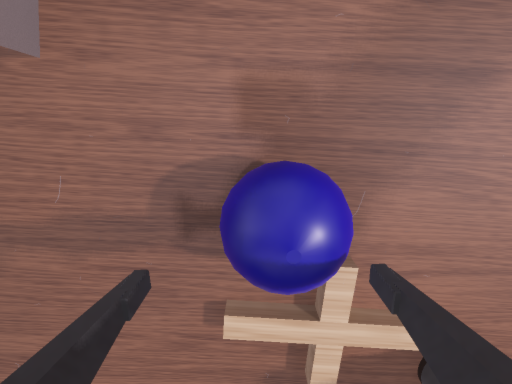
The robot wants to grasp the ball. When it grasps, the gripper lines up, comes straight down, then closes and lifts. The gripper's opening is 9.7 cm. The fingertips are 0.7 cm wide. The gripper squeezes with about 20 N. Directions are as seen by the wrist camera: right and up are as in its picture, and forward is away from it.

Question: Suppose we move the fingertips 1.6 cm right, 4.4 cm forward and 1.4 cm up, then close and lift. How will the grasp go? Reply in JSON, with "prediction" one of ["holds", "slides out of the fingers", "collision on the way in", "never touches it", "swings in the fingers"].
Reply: {"prediction": "holds"}

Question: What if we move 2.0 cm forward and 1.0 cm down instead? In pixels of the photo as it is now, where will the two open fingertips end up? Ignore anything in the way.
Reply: (166, 284) and (352, 280)

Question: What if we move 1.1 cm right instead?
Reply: (175, 278) and (394, 273)

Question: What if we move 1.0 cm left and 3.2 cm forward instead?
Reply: (155, 260) and (327, 255)

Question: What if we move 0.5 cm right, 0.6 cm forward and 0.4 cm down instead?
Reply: (166, 282) and (374, 277)

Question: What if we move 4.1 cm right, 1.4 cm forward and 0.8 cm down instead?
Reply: (244, 285) and (439, 280)

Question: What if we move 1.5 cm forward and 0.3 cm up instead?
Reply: (163, 263) and (355, 258)

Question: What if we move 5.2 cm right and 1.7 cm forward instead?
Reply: (266, 267) and (456, 262)
